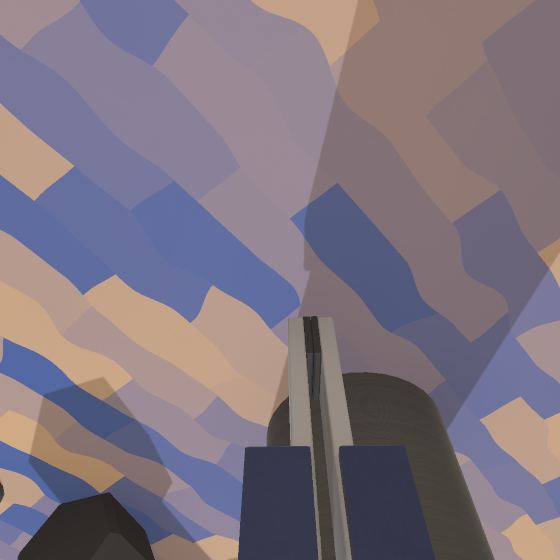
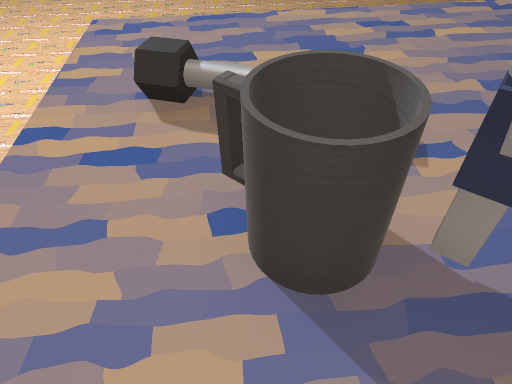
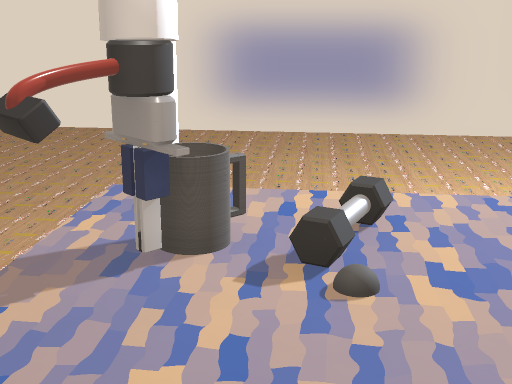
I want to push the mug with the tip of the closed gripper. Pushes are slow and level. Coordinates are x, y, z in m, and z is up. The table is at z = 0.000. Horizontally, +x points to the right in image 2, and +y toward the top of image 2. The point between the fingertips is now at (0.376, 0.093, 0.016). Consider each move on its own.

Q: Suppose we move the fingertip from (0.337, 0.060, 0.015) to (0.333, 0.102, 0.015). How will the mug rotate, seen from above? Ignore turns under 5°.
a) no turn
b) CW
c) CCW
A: c

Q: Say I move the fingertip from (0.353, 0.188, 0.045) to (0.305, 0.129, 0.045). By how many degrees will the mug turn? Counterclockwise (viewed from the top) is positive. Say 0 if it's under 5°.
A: 0

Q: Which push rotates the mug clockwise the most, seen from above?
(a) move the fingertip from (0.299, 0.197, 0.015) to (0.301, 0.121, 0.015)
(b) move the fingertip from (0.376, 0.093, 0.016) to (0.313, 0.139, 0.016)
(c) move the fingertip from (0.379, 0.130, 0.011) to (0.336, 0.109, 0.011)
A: (c)

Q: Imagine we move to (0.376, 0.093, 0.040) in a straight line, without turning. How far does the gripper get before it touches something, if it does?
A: All the way

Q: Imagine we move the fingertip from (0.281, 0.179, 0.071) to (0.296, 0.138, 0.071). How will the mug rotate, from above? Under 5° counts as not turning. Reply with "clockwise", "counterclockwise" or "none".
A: none

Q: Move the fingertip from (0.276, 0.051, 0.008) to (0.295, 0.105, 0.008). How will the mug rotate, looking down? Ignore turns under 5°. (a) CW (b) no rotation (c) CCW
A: b
